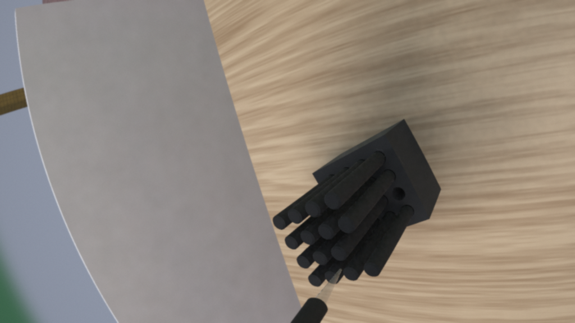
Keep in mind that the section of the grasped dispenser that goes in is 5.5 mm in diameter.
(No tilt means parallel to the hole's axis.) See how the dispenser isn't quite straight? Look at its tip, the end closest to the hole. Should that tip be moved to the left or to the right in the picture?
Right
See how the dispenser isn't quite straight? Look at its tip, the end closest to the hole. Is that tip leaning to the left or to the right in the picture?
Left
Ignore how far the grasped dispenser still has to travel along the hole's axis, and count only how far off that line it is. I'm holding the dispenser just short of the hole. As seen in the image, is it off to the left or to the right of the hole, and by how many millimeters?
To the left, 1.2 mm
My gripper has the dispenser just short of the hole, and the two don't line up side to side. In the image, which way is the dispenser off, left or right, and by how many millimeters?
Left, 1.2 mm
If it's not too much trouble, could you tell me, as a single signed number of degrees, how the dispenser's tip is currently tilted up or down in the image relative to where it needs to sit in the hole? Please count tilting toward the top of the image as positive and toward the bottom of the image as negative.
-3°
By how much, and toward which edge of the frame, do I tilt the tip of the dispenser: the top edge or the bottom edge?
3° toward the top edge
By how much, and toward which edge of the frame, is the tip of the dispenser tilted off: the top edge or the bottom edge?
3° toward the bottom edge
